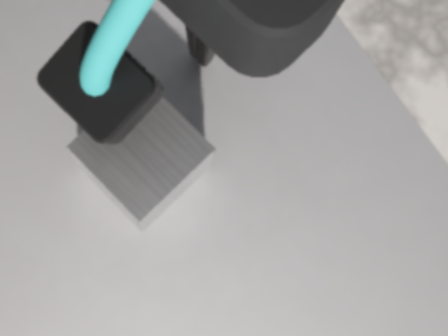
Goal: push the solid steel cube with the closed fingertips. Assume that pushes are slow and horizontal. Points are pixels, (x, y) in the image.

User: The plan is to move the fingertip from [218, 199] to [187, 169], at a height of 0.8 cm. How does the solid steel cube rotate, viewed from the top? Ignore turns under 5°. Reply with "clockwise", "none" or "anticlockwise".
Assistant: anticlockwise
